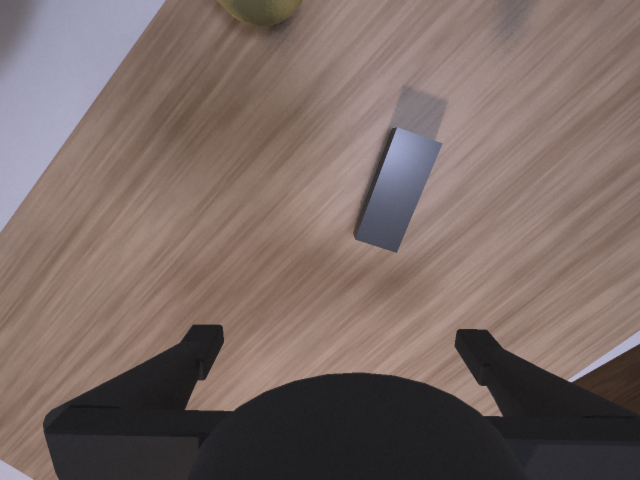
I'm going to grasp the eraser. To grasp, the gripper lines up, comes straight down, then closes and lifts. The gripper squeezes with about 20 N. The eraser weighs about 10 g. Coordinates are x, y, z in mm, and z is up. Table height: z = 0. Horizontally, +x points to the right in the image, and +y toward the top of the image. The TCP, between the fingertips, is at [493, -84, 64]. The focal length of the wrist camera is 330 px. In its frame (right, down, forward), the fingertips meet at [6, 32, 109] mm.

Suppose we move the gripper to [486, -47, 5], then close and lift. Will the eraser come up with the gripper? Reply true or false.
false

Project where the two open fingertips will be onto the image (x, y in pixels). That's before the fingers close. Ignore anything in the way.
[238, 193] and [399, 196]

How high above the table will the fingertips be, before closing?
5 mm

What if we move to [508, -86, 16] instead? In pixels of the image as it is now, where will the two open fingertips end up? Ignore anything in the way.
[285, 280] and [447, 283]

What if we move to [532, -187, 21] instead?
[335, 454] and [475, 457]
